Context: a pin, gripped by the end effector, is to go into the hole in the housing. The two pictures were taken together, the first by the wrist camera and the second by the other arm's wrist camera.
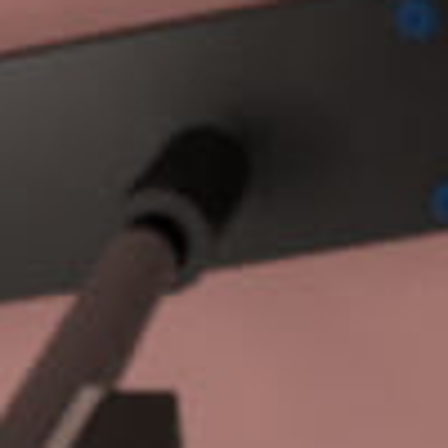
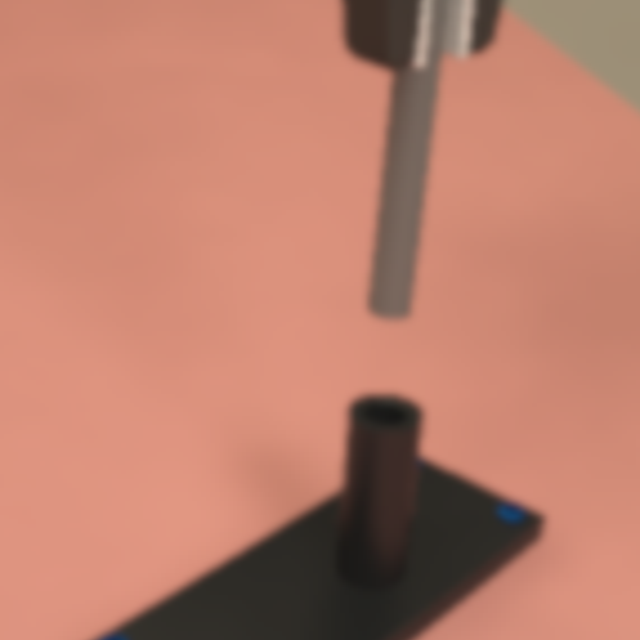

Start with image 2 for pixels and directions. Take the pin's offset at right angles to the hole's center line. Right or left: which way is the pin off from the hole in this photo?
It's off to the left.
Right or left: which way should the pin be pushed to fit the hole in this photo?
It should be pushed to the right.
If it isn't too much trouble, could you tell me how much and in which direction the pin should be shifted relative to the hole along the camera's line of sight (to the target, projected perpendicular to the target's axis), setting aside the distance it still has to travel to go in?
4 mm toward the camera
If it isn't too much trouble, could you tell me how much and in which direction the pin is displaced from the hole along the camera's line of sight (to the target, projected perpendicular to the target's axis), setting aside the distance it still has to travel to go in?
4 mm away from the camera
